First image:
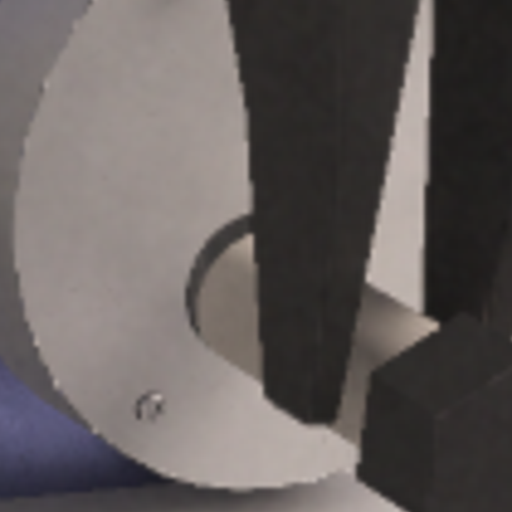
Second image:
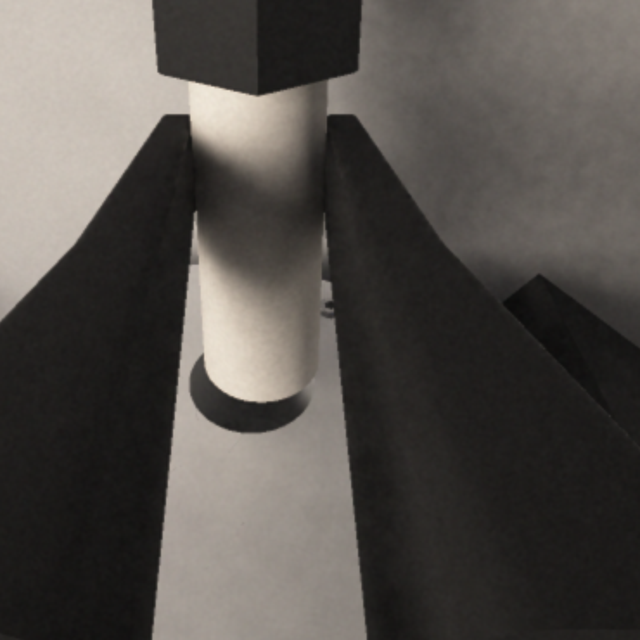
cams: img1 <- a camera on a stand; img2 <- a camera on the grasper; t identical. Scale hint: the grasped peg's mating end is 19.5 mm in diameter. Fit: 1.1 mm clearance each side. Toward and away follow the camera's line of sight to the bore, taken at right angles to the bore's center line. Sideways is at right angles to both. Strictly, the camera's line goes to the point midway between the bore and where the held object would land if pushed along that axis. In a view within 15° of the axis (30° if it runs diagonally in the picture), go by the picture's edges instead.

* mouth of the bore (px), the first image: (252, 284)
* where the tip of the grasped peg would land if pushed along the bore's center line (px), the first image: (242, 288)
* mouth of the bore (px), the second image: (251, 380)
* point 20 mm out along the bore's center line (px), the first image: (317, 320)
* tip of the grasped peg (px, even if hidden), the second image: (261, 365)
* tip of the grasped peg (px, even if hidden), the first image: (251, 294)
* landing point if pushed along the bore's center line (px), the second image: (261, 377)
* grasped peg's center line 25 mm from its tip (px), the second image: (260, 245)
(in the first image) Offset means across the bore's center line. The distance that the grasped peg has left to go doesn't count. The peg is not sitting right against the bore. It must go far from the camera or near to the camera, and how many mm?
Far from the camera, by 1.3 mm.
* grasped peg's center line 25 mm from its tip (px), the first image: (333, 345)
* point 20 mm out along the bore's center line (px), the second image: (251, 290)
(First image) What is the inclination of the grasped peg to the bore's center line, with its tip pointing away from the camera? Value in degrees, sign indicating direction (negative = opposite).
-1
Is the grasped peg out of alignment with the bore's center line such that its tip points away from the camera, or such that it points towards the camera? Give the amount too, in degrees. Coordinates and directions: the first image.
1 degree towards
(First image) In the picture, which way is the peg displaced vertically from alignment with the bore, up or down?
Down
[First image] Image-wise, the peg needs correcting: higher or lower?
Higher
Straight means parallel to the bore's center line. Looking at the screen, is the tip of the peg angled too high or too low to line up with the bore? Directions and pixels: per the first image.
Too high
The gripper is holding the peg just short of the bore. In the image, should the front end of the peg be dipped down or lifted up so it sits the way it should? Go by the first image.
down
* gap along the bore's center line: 0.29 cm
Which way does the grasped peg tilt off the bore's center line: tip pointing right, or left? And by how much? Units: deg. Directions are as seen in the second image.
0 degrees
